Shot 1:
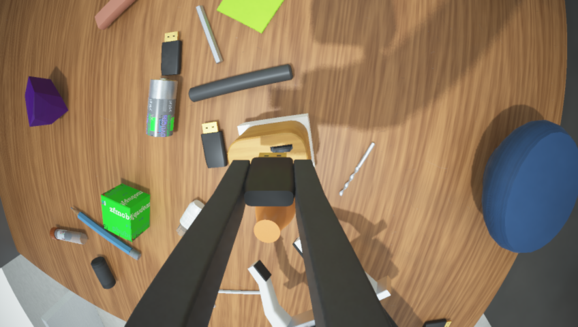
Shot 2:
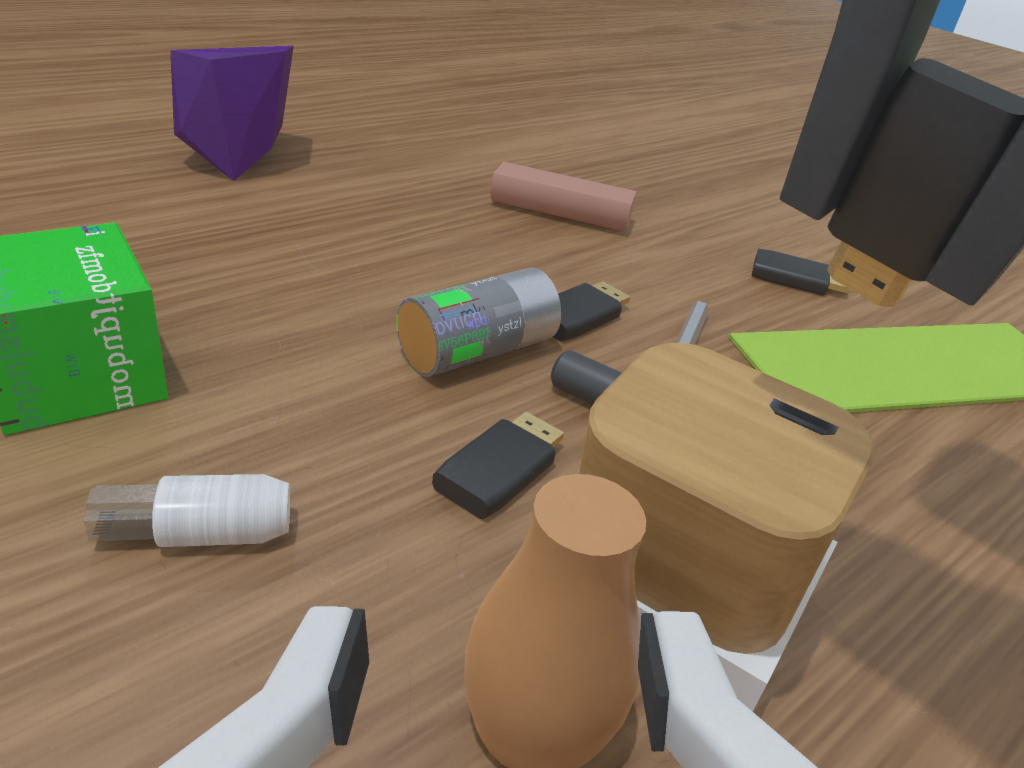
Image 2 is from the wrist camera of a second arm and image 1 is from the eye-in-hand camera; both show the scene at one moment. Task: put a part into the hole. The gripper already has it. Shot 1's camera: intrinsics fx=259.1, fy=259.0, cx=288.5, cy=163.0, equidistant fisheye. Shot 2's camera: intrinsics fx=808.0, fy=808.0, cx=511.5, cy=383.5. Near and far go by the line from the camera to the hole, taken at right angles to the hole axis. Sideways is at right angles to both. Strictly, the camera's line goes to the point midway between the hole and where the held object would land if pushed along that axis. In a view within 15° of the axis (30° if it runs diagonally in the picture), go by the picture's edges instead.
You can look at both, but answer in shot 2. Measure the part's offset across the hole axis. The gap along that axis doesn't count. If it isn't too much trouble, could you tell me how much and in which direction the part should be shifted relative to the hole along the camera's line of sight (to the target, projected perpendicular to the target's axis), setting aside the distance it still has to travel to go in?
5.6 mm toward the camera
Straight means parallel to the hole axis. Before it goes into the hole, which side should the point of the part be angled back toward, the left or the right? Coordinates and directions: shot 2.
It should be angled back toward the right.
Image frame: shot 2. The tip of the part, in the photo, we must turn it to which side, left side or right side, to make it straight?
right
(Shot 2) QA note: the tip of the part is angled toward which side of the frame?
Left
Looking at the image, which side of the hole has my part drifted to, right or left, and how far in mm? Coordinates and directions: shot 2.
Right, 0.7 mm
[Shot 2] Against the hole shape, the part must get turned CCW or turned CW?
CCW
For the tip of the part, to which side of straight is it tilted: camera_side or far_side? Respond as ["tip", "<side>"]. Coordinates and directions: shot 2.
["tip", "far_side"]
